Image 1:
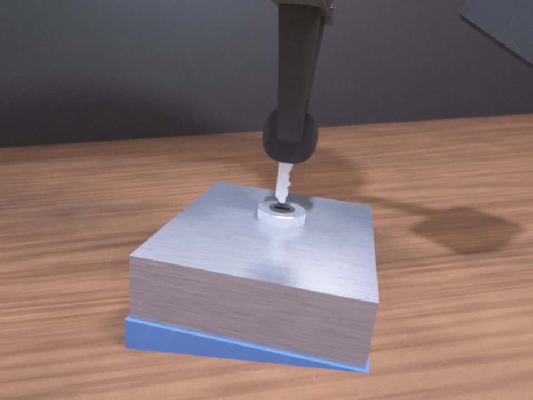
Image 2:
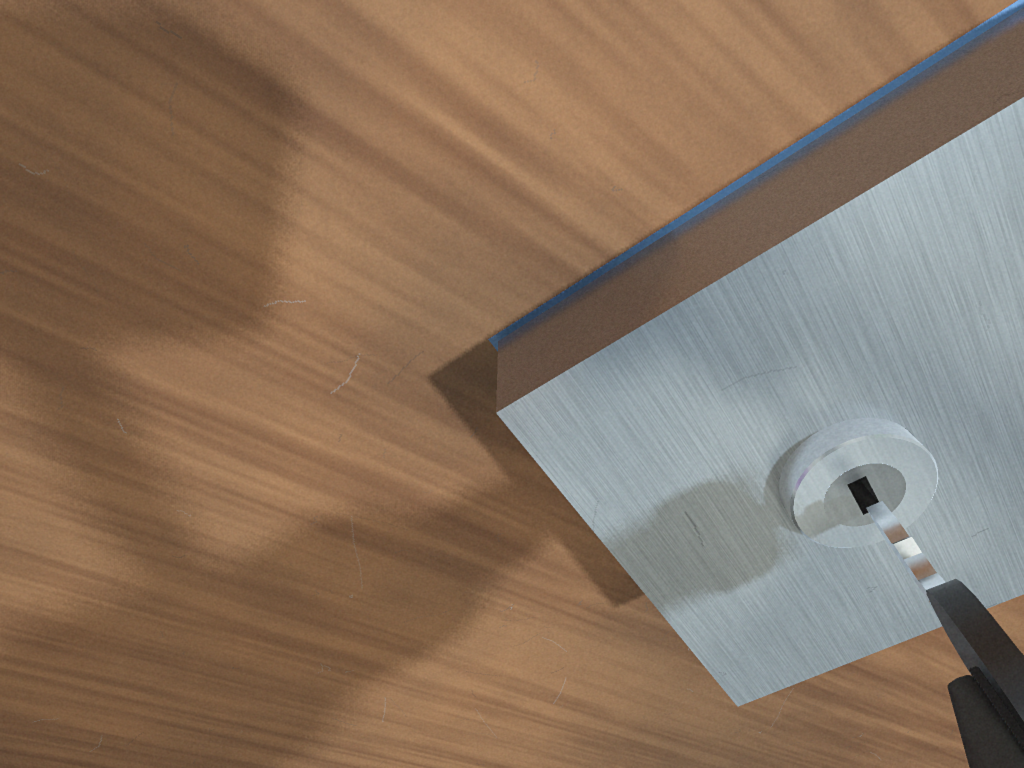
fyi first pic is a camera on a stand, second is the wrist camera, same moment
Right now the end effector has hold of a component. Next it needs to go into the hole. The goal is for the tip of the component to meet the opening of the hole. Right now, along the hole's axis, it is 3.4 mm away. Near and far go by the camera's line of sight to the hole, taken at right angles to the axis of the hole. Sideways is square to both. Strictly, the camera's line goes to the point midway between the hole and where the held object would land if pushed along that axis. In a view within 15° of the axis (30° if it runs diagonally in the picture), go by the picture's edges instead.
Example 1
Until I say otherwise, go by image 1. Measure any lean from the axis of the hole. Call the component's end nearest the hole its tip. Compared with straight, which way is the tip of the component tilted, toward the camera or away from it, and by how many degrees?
Toward the camera, 1.9°
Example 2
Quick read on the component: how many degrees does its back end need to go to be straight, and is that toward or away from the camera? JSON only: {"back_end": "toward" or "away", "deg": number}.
{"back_end": "toward", "deg": 1.9}
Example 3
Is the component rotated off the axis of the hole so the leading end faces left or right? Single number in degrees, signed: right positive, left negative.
0.2
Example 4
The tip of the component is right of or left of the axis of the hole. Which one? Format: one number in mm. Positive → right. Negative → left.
-0.1
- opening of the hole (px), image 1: [282, 208]
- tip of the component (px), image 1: [282, 202]
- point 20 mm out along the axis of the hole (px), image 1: [286, 169]
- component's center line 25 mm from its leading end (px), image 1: [288, 152]
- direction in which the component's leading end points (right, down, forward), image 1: [-0.09, 0.95, 0.30]
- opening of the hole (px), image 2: [864, 495]
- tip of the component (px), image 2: [876, 508]
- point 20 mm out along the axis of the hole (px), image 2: [938, 588]
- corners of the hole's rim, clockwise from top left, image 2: [846, 484], [865, 475], [881, 506], [863, 514]
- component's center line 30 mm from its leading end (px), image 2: [1000, 678]
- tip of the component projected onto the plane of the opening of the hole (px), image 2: [865, 495]
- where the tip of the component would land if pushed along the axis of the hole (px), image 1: [281, 208]
